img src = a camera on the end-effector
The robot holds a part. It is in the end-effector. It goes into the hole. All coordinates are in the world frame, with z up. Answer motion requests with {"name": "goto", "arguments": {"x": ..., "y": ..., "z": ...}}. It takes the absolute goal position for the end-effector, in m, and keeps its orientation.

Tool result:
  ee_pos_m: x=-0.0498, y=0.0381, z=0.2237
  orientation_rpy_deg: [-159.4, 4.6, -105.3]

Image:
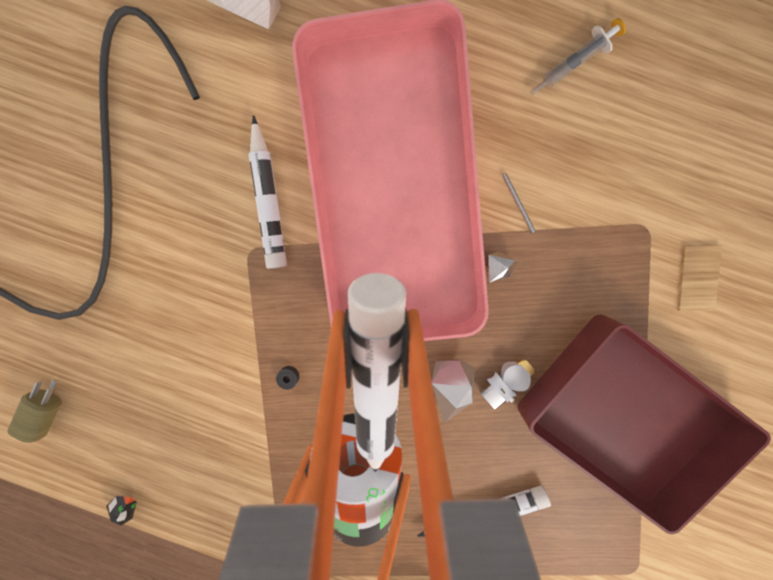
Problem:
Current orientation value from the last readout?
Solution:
[-159.4, 4.6, -105.3]
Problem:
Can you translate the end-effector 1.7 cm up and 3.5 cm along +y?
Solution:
{"name": "goto", "arguments": {"x": -0.0498, "y": 0.0731, "z": 0.2407}}
